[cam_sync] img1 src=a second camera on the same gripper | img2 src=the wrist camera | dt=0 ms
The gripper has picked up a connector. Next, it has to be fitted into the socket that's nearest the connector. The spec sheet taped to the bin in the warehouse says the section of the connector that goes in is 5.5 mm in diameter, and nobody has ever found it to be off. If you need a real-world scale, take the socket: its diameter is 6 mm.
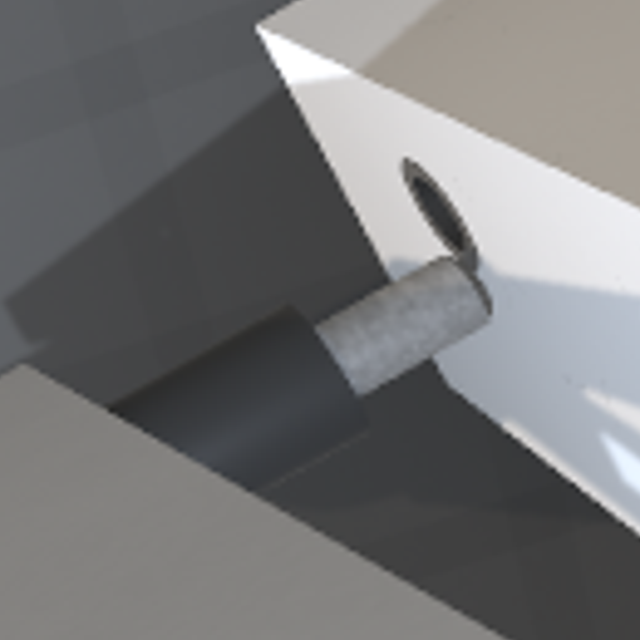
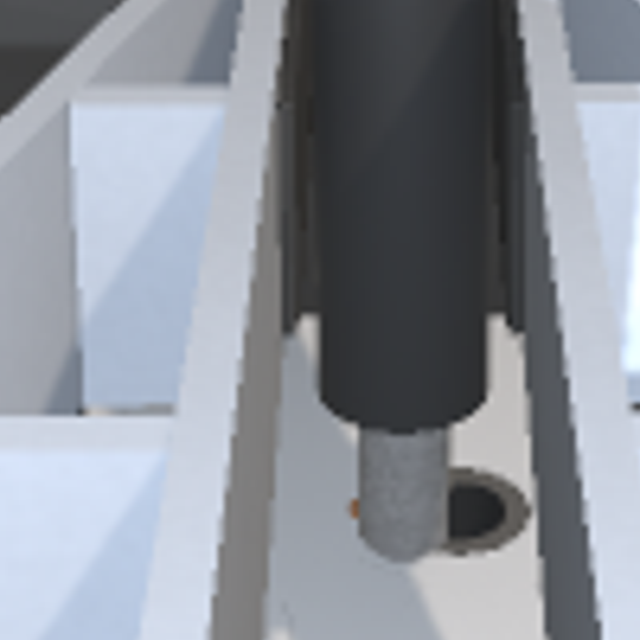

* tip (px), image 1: x=475, y=283
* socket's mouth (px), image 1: x=440, y=213
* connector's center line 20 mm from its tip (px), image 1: x=208, y=434
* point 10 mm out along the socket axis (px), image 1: x=309, y=288
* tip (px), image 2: x=404, y=541
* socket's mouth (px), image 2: x=458, y=510
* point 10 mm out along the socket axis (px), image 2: x=458, y=372
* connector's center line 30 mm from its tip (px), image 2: x=401, y=95
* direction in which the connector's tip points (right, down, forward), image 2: [0.00, 0.95, 0.32]
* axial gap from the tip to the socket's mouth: 1 mm
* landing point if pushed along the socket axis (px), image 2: x=404, y=559
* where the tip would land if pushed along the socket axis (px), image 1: x=492, y=273
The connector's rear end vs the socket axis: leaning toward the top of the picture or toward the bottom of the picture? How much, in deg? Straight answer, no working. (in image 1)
0°
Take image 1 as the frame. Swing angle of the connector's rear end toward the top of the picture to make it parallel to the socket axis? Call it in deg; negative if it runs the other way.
0
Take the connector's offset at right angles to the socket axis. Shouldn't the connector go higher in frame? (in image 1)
Yes
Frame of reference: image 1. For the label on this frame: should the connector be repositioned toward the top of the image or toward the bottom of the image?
Top
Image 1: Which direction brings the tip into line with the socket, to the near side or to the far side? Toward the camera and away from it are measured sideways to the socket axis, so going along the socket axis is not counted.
far side
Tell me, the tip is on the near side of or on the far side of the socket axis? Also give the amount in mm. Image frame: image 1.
near side, 3 mm
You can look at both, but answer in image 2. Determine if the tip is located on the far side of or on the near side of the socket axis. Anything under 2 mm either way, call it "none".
near side
